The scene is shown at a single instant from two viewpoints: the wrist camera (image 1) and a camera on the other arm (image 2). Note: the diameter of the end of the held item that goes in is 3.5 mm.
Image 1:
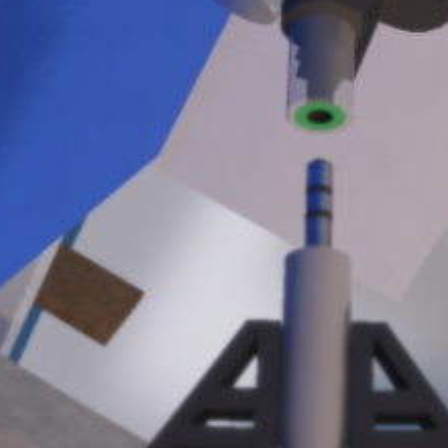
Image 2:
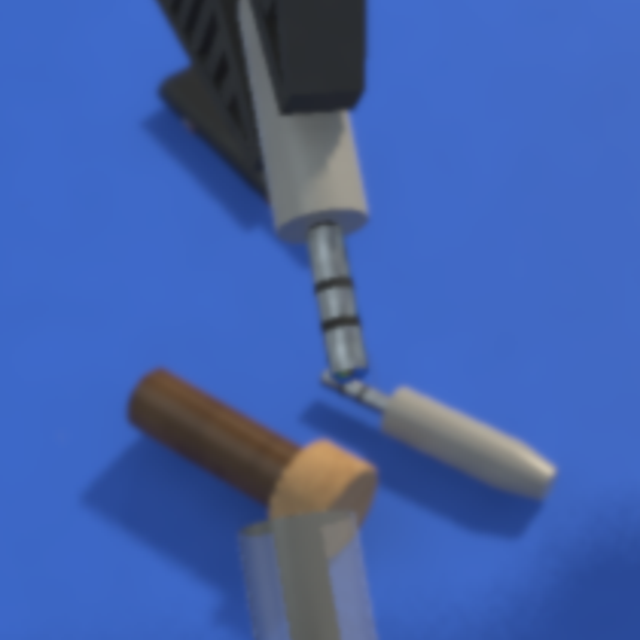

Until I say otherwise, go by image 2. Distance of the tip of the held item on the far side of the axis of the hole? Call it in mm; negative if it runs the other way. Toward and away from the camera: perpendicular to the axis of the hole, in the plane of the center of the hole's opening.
1.8
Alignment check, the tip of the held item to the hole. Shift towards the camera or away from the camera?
Towards
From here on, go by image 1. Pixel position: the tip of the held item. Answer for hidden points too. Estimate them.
(319, 162)
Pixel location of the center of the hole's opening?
(319, 116)
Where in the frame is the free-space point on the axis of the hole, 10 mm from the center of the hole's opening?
(318, 177)
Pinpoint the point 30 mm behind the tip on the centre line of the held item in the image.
(314, 384)
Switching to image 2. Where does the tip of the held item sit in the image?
(350, 379)
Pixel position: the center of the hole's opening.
(295, 523)
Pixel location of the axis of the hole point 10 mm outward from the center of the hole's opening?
(276, 406)
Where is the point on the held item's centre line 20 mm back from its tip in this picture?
(311, 164)
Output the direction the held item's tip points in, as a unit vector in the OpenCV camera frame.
[0.16, 0.94, -0.29]
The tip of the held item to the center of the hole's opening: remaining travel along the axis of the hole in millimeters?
11.6 mm
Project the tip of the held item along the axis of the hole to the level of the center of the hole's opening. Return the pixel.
(374, 512)
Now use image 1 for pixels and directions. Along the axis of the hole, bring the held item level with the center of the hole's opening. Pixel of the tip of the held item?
(321, 89)
